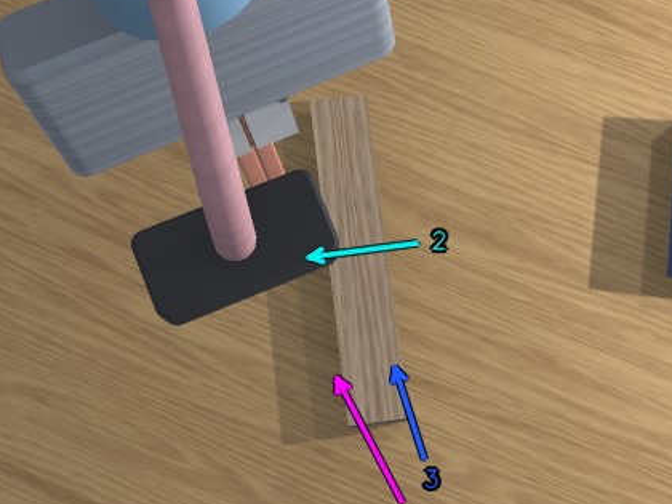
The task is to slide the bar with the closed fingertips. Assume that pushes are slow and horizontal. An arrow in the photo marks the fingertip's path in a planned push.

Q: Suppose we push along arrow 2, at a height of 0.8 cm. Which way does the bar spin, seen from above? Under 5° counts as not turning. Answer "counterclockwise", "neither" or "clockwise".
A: counterclockwise
